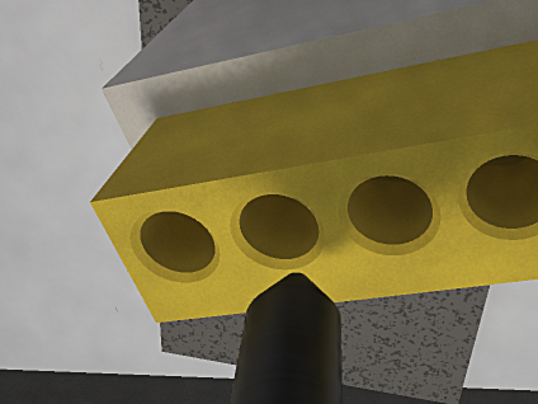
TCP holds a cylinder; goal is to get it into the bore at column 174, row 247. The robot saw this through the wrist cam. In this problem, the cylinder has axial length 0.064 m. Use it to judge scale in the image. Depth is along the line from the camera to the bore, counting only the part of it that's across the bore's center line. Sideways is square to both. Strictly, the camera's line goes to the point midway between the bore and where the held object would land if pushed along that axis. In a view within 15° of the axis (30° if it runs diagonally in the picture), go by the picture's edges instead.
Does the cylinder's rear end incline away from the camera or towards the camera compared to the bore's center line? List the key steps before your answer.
Tip at (296, 282)
30 mm back along its center line: (288, 383)
If it were straight, that would be at (267, 387)
The difference has a component of 9.3 px towards the camera
At about 3.27 px/mm, that's 9.3 / 3.27 = 2.8 mm
Its rear end leans asin(2.8 / 30) = 5° that way, so its tip points away from the camera
Final answer: towards
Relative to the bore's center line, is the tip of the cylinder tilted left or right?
left
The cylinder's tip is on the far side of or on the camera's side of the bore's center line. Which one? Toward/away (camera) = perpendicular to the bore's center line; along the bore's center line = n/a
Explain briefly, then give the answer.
Tip at (296, 282), bore at (174, 247)
Gap along the axis ≈ 16.3 mm
Pushed straight in, it lands at (308, 239)
Its miss has a component of 57.5 px towards the camera
Scale that way ≈ 2.73 px/mm
Offset = 57.5 / 2.73 = 21.1 mm
Final answer: camera's side
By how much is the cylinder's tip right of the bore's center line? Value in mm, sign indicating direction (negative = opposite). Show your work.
Tip at (296, 282), bore at (174, 247)
Gap along the axis ≈ 16.3 mm
Pushed straight in, it lands at (308, 239)
Its miss has a component of 120.2 px right
Scale that way ≈ 3.65 px/mm
Offset = 120.2 / 3.65 = 32.9 mm
Final answer: 32.9
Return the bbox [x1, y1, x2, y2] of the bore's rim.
[137, 215, 212, 277]
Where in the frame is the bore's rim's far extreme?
(165, 273)
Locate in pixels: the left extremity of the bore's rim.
(138, 232)
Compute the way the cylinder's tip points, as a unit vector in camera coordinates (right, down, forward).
[0.00, -0.42, 0.91]
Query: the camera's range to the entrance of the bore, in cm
19.0 cm
